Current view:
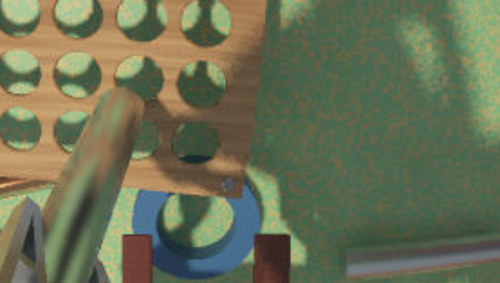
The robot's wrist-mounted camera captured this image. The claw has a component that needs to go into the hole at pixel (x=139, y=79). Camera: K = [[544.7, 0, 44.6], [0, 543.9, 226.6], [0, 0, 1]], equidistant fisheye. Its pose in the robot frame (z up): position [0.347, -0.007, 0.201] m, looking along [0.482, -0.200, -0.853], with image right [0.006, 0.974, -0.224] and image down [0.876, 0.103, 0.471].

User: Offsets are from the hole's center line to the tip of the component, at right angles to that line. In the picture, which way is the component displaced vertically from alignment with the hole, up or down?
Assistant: Down

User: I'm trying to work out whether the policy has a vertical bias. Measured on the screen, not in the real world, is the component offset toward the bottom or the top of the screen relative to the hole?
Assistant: Bottom

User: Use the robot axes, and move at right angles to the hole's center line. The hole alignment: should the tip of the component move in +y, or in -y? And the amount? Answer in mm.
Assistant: +y, 4.7 mm

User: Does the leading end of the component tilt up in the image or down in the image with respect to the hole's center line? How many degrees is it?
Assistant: Up, 10 degrees

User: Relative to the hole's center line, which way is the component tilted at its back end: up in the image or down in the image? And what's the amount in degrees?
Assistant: Down, 10 degrees

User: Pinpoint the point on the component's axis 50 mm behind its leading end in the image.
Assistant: (82, 200)

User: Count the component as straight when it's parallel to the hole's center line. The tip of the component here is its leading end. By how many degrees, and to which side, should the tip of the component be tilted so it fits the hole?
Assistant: 4° to the left

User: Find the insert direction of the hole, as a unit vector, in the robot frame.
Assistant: [0.00, 0.00, -1.00]

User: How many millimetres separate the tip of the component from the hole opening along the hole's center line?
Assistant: Can't tell exactly when looking along the axis: roughly 4 to 23 mm. A look from the side would settle it.

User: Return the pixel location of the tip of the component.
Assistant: (121, 110)

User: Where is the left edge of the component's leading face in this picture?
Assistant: (97, 107)

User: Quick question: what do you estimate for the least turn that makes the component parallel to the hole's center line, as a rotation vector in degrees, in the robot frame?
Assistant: [-4, -10, 0]

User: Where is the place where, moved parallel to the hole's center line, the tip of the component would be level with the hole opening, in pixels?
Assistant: (123, 102)

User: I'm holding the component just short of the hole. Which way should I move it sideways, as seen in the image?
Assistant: Right.

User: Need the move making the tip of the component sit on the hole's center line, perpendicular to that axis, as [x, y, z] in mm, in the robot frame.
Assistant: [-8.0, 4.7, 0.0]

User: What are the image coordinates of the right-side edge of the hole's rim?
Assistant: (163, 81)
